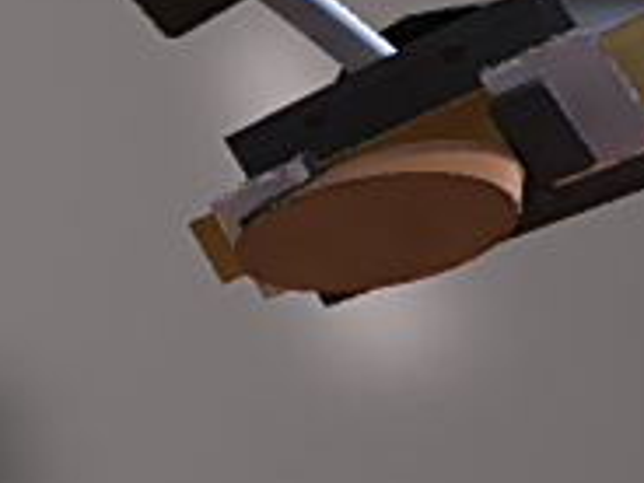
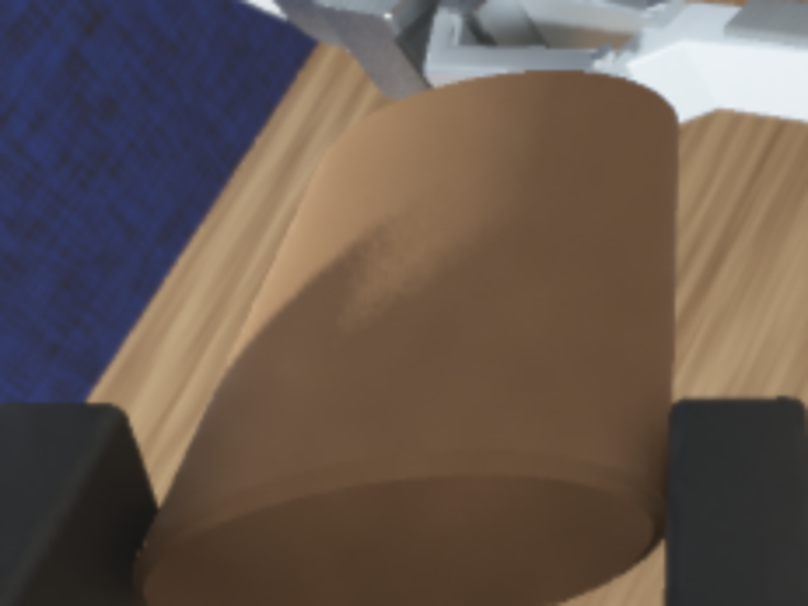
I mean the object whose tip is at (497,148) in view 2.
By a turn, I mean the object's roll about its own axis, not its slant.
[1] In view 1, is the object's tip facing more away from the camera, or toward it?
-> toward

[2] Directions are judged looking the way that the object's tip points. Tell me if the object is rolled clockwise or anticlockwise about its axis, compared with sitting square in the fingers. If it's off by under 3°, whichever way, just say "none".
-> anticlockwise

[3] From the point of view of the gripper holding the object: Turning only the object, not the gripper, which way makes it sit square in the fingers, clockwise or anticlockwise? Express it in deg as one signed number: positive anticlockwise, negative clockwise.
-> -12

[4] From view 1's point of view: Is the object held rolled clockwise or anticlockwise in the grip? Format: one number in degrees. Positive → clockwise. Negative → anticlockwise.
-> 12

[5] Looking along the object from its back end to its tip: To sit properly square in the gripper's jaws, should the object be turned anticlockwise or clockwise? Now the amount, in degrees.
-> 12° clockwise
